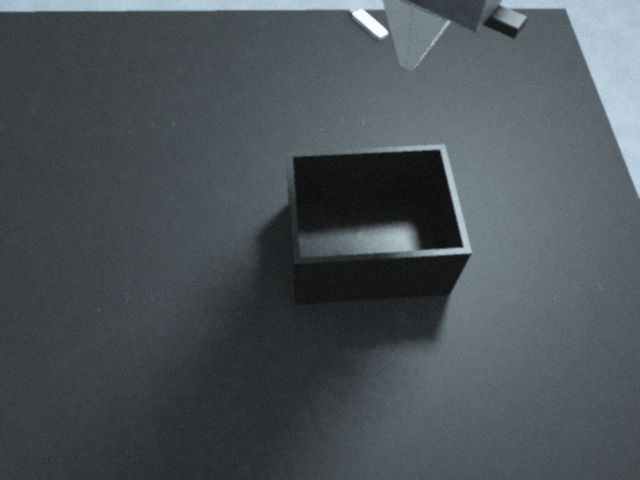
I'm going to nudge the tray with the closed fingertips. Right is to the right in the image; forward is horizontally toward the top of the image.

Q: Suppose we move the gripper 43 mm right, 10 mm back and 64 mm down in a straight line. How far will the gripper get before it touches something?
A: All the way
